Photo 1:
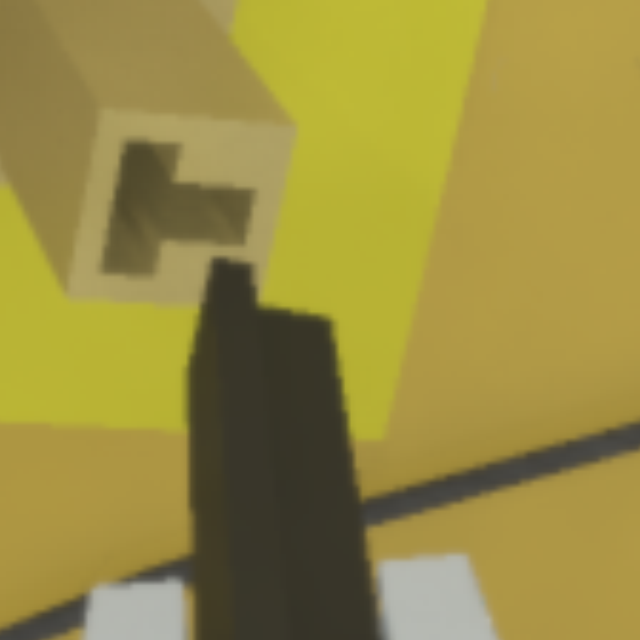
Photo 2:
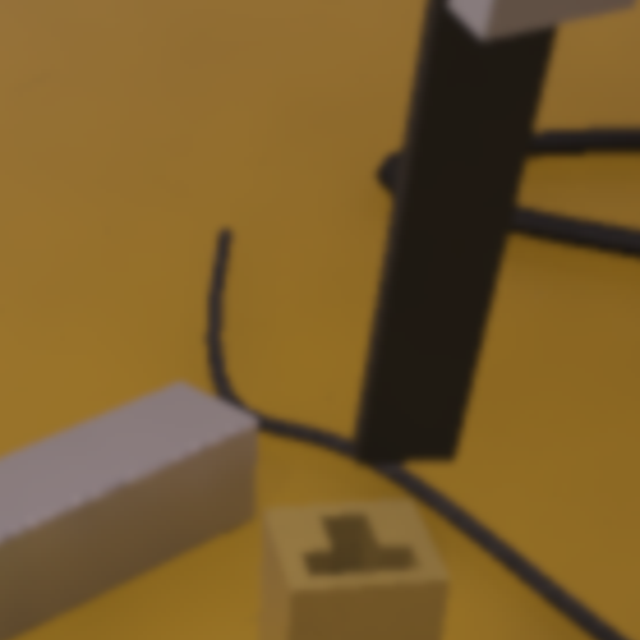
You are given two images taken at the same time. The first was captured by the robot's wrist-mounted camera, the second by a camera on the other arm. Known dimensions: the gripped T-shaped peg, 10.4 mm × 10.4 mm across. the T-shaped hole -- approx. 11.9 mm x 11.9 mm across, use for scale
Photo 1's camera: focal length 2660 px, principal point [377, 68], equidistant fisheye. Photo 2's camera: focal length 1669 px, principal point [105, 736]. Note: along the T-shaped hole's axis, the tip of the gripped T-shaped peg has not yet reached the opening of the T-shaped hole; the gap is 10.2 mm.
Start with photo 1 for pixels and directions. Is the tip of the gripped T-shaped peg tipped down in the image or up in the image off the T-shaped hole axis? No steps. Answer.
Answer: down
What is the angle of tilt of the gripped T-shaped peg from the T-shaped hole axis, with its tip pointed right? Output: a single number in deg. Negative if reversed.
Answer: 14
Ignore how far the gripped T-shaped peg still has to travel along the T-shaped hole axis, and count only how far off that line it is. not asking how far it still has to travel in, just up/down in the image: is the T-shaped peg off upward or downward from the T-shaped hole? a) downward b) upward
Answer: a
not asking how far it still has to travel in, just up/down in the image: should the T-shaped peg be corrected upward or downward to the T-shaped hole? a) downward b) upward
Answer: b
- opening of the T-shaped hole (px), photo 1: [181, 212]
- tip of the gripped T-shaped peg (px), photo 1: [262, 325]
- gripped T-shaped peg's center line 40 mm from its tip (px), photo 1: [287, 579]
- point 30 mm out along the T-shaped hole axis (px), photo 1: [286, 380]
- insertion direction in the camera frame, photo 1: [-0.31, -0.35, 0.88]
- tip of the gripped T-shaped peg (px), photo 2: [396, 431]
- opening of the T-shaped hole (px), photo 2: [353, 542]
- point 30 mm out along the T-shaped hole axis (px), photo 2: [376, 274]
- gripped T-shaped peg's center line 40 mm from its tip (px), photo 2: [464, 82]
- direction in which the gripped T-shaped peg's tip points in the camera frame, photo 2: [-0.01, 0.61, 0.79]
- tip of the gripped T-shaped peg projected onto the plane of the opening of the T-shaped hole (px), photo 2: [388, 515]
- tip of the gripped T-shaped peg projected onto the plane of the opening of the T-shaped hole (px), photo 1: [228, 271]
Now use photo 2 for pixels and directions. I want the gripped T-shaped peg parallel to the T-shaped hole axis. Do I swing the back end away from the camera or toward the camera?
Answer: away
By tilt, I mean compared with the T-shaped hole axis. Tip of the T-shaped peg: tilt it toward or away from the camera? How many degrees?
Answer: Toward, 13°
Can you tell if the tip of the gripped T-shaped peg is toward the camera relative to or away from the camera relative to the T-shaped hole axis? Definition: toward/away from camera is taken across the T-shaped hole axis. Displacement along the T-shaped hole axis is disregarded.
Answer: away
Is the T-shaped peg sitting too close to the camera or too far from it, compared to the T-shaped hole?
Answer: Too far
